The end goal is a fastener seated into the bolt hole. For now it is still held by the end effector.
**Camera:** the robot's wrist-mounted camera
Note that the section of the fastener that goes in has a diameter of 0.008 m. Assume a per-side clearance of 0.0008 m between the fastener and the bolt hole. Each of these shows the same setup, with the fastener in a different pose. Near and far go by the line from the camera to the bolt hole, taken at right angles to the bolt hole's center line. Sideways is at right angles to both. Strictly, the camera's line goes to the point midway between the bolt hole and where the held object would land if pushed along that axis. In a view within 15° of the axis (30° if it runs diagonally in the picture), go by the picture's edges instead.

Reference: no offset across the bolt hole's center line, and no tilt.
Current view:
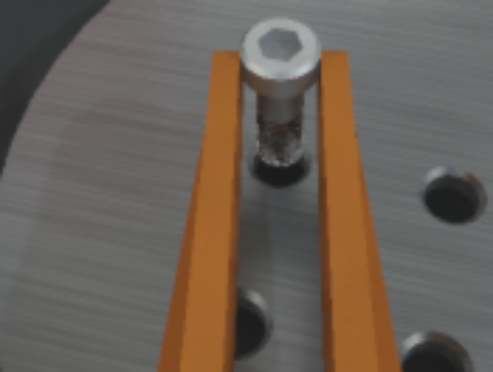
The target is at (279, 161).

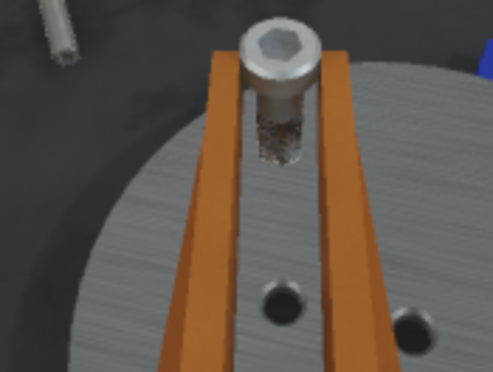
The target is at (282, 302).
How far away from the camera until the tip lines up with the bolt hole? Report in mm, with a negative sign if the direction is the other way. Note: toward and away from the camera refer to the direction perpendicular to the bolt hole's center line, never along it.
0.0
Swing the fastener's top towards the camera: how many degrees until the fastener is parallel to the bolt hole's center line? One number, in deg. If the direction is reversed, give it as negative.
0.6
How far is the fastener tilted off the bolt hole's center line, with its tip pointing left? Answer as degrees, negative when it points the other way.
0.8
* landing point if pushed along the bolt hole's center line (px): (282, 302)

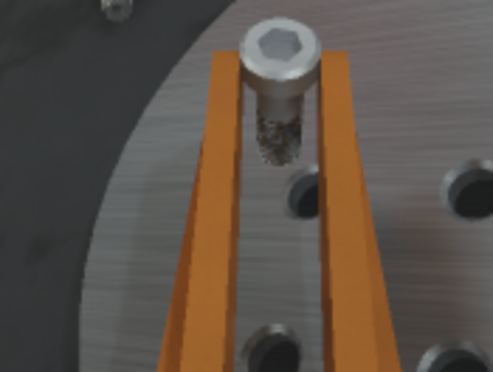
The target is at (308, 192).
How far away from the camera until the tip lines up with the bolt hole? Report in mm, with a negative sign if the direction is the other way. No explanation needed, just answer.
-1.5
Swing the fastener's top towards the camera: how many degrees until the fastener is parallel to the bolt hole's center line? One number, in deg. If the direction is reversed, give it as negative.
-15.4
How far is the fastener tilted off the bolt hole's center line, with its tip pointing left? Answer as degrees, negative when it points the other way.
21.3
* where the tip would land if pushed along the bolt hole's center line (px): (308, 183)

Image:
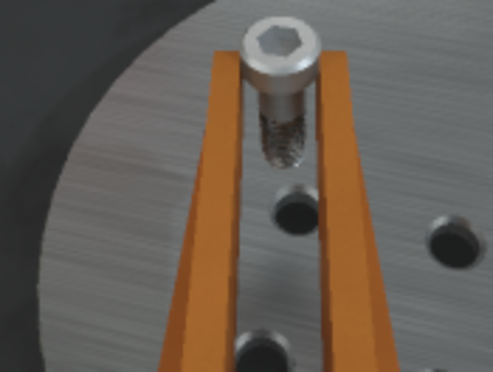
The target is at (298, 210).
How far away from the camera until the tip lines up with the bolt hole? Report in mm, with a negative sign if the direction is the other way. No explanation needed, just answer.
2.0
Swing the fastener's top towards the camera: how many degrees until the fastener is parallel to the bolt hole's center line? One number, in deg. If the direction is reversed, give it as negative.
3.0
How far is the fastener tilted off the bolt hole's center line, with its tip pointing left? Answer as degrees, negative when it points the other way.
-1.9
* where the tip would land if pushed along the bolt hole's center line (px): (283, 218)

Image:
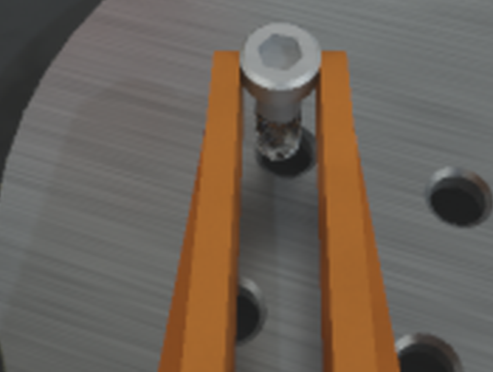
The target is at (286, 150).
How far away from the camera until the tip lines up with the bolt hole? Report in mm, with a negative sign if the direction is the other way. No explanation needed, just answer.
-0.7
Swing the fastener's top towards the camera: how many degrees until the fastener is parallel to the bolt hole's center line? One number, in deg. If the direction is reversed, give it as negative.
-3.7
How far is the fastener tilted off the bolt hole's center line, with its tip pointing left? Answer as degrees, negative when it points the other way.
0.5
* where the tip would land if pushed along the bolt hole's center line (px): (277, 146)

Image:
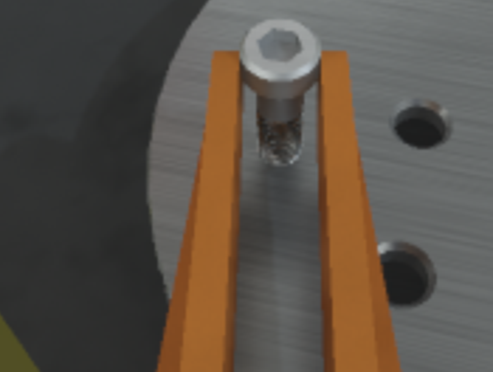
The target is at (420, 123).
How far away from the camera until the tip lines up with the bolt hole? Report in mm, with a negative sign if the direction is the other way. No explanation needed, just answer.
11.9
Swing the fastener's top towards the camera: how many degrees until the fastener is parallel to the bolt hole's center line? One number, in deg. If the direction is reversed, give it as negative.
-0.7
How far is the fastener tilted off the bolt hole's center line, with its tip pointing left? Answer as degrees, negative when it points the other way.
0.0
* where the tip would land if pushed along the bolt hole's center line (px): (279, 158)

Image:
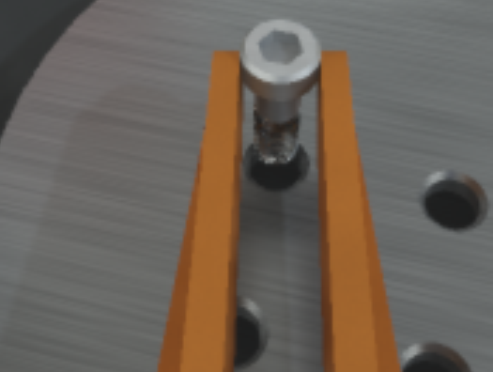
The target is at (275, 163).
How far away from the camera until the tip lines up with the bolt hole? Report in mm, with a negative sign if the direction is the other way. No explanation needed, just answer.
-3.1
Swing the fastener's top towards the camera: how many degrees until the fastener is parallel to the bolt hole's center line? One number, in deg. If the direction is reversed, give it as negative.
-0.7
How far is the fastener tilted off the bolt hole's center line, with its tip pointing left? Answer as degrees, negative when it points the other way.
0.7
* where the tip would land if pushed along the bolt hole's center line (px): (275, 148)
